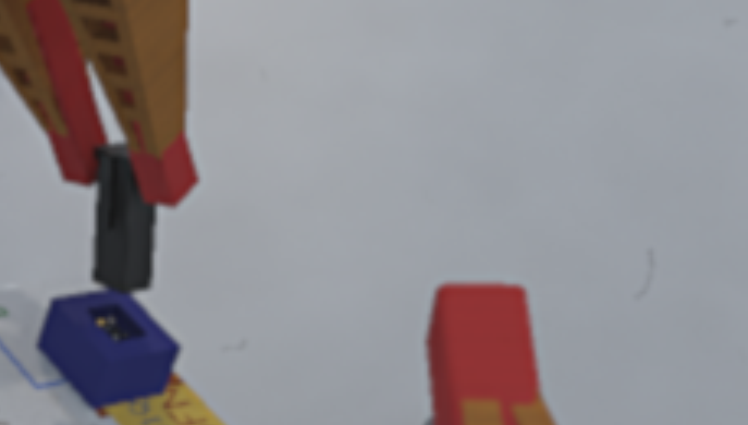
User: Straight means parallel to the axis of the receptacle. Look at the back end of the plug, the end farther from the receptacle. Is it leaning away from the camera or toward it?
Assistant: Away
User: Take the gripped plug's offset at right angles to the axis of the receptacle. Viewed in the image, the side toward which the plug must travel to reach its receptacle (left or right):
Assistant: Right
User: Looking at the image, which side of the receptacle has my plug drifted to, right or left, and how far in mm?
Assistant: Left, 1.1 mm
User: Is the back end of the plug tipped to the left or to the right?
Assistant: left
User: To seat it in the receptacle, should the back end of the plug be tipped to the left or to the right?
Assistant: right
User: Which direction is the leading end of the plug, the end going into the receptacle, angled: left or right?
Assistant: right
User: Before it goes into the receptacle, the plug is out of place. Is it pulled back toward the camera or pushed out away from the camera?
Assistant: Pushed out
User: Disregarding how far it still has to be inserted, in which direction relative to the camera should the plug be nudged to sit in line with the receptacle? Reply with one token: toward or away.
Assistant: toward
